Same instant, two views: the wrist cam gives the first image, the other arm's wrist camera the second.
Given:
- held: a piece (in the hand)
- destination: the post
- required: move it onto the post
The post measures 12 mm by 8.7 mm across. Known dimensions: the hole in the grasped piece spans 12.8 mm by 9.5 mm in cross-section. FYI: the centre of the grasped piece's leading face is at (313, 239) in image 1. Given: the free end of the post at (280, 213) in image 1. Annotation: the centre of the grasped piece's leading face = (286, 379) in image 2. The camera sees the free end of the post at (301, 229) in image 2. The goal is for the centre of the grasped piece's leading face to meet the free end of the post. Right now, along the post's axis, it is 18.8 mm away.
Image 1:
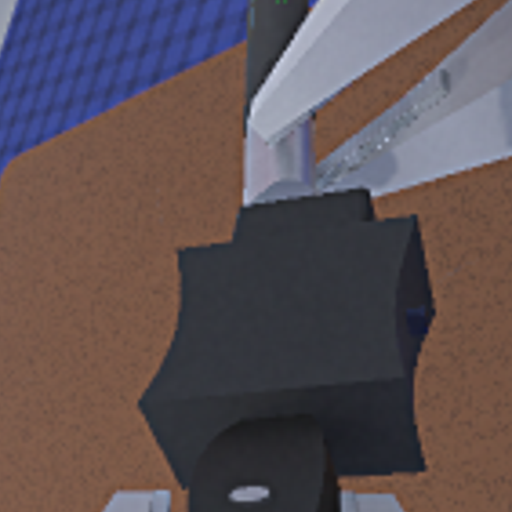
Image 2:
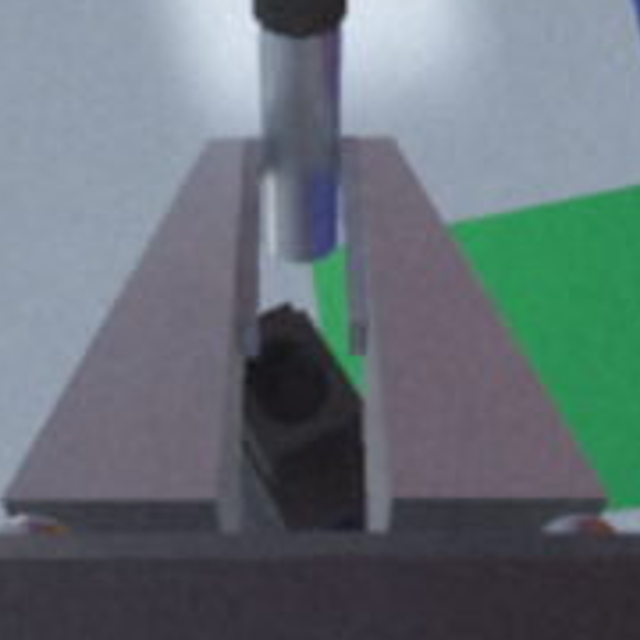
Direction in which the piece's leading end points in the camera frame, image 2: [-0.05, -0.61, -0.79]

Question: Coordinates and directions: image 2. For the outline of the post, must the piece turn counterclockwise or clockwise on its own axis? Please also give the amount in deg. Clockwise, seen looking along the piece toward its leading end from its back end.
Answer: 28° counterclockwise
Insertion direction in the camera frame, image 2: [-0.02, -0.75, -0.66]
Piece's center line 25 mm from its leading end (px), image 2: (295, 462)
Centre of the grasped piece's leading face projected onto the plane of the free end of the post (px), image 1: (310, 171)

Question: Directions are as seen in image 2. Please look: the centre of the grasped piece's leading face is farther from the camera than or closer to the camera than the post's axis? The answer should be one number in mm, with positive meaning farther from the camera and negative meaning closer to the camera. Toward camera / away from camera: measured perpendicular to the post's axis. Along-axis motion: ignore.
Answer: -7.6
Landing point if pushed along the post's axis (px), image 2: (284, 274)
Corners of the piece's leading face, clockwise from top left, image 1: (235, 205), (369, 184), (388, 272), (264, 288)
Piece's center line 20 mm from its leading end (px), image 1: (297, 347)

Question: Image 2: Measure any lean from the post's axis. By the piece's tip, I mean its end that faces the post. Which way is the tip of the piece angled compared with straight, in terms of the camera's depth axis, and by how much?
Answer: Toward the camera, 11°

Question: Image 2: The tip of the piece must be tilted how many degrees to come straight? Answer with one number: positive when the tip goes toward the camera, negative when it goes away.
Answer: -11°

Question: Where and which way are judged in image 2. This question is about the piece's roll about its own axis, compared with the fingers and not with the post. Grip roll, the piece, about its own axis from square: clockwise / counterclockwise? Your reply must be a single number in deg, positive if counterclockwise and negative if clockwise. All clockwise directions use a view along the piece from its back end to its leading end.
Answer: +16

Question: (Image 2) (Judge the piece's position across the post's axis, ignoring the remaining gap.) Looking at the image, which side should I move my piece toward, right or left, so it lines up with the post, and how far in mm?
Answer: Right, 2.1 mm

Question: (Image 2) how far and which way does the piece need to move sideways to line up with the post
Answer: 2.1 mm right
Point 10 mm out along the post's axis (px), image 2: (301, 287)

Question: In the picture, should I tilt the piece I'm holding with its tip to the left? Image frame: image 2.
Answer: No

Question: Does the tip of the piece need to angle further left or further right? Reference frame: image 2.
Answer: Further right

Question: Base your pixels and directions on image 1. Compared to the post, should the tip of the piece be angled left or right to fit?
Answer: Left.

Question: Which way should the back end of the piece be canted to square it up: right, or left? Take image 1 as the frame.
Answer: It should be canted right.

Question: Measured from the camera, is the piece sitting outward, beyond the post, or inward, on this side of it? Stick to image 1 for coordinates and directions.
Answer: Inward

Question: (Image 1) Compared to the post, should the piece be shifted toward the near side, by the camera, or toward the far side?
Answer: Toward the far side, 6.4 mm.
